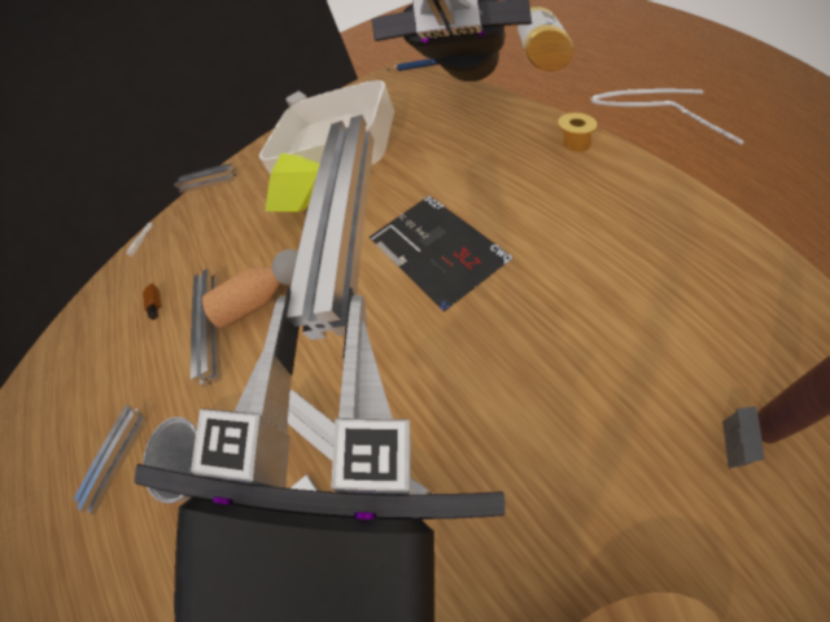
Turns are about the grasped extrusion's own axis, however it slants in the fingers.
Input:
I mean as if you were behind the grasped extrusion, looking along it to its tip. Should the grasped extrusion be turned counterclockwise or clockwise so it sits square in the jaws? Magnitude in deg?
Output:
clockwise, 16.5 degrees
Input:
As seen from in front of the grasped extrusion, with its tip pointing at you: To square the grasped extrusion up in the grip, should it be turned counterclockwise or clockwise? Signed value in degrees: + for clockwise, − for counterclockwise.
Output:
-16.5
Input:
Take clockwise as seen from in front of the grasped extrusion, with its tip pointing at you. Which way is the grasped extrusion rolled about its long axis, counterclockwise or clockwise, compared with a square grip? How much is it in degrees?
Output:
clockwise, 16.5 degrees
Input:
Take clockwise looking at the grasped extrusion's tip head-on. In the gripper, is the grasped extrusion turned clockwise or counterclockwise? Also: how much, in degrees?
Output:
clockwise, 16.5 degrees
